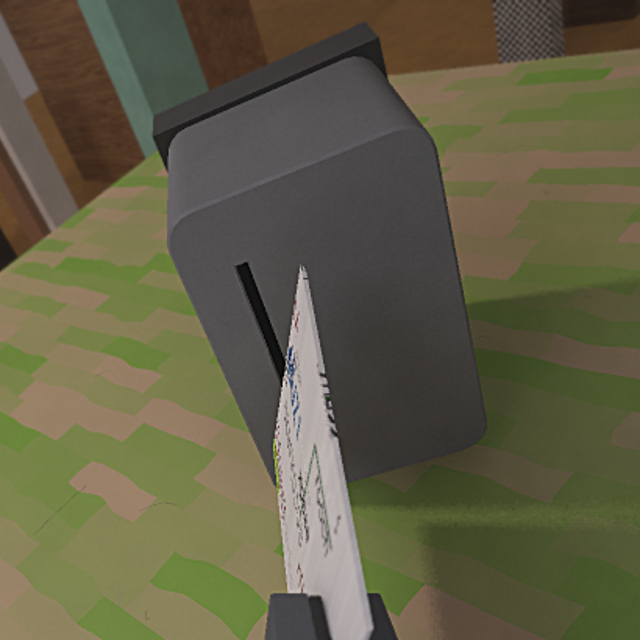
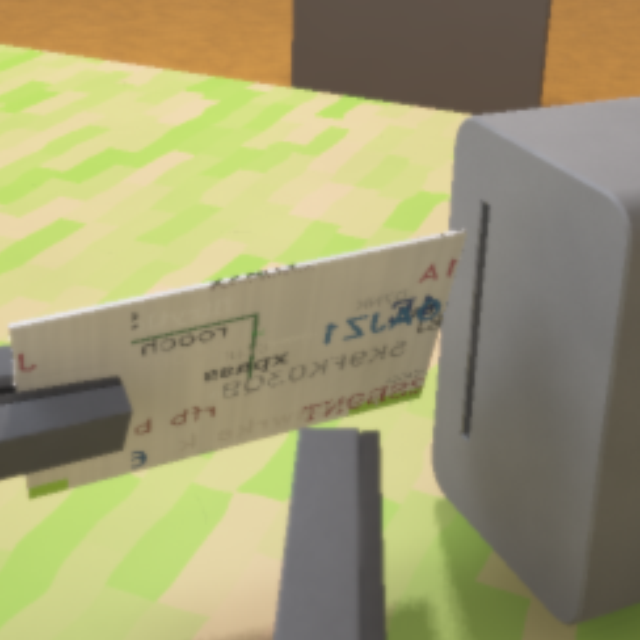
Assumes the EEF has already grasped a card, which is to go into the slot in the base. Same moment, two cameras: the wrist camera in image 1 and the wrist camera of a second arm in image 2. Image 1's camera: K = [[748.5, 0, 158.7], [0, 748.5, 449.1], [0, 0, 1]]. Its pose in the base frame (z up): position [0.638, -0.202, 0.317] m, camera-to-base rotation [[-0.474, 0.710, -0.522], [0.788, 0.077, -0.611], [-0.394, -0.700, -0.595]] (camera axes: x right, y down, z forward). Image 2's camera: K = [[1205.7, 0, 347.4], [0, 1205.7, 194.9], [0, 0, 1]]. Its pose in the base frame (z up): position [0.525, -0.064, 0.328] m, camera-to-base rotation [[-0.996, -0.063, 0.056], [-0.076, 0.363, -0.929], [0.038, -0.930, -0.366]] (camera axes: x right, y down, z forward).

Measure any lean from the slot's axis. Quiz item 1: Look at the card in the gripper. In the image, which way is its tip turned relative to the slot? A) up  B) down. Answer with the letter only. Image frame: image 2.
A

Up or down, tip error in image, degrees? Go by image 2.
Up 2°

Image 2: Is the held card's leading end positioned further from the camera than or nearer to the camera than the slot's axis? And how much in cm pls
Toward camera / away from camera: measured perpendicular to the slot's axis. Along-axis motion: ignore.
nearer, 0.45 cm

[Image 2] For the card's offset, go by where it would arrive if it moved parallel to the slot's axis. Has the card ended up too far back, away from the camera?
No

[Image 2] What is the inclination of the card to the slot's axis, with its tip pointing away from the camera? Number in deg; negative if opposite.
-5

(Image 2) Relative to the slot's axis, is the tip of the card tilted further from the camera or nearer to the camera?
nearer

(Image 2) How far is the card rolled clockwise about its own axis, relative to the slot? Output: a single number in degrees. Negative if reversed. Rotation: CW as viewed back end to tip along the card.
23

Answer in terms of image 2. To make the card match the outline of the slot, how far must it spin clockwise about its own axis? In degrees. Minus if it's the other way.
-23

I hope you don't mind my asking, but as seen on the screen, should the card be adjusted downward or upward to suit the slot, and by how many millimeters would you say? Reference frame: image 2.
Downward, 2.7 mm

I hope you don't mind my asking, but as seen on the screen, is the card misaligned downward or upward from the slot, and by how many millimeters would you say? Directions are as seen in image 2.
Upward, 2.7 mm

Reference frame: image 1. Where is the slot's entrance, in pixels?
[278, 360]

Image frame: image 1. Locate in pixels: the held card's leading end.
[287, 365]

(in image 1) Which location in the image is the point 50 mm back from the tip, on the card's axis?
[309, 535]

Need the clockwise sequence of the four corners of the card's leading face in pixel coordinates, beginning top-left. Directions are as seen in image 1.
[299, 270], [304, 270], [277, 442], [273, 442]

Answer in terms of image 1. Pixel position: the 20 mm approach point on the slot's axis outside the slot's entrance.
[288, 409]

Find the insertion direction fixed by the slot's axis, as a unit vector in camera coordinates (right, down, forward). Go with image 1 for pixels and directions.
[0.01, -0.65, 0.76]

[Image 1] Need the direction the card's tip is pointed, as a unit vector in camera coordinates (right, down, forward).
[0.03, -0.72, 0.70]

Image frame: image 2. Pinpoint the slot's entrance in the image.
[474, 325]

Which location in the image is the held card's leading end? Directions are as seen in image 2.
[441, 319]

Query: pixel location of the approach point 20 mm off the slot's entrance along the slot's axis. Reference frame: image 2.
[391, 342]

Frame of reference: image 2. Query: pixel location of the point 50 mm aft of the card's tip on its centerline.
[209, 374]

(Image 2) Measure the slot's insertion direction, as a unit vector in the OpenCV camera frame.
[0.90, -0.13, 0.42]

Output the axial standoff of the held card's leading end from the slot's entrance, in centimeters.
0.98 cm

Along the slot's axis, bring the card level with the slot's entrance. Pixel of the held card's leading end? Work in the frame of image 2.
[482, 311]

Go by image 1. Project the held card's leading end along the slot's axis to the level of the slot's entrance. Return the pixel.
[282, 342]

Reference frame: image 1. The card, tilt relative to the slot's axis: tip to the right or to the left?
right

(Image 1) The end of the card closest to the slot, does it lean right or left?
It leans right.
